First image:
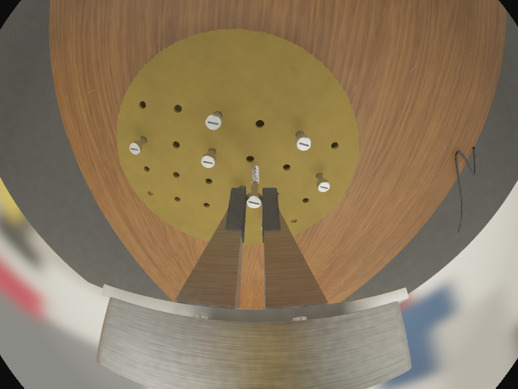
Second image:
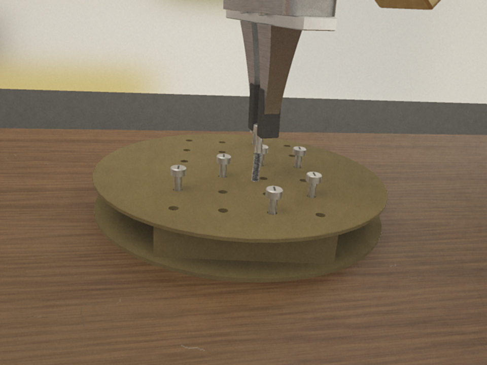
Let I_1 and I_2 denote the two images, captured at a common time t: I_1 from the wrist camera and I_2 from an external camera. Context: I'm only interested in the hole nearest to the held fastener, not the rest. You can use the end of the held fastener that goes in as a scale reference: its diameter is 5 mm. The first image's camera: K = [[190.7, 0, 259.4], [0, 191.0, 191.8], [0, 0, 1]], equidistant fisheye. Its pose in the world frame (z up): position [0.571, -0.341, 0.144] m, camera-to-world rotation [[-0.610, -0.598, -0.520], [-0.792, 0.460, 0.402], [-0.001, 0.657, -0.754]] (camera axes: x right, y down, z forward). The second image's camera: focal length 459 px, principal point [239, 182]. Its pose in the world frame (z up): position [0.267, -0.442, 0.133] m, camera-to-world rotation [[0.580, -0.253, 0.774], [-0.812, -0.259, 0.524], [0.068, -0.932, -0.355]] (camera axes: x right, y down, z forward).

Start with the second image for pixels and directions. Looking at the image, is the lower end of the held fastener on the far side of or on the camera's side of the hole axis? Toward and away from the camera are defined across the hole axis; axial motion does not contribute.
Camera's side
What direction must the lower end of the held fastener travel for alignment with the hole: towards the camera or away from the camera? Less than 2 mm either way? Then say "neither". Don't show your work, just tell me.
Away
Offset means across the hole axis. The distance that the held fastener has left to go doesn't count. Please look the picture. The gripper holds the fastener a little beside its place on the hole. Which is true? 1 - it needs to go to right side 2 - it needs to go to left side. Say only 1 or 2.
1
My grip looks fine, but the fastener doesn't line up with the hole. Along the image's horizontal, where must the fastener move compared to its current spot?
To the right of it.
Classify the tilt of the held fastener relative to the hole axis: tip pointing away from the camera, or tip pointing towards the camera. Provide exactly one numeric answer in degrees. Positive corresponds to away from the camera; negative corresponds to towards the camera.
-1
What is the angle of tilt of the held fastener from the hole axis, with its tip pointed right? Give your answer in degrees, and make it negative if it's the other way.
-2
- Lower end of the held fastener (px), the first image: [255, 168]
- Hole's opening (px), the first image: [250, 159]
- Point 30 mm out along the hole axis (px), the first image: [248, 185]
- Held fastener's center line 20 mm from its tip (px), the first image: [254, 184]
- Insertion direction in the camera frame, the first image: [0.00, -0.66, 0.75]
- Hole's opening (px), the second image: [263, 178]
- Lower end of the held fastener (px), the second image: [254, 180]
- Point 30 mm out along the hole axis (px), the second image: [267, 135]
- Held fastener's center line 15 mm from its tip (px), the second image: [257, 159]
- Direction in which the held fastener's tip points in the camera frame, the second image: [-0.10, 0.94, 0.34]
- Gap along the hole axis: 0.2 mm
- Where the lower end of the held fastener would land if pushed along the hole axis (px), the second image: [254, 180]
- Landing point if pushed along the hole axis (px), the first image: [255, 168]
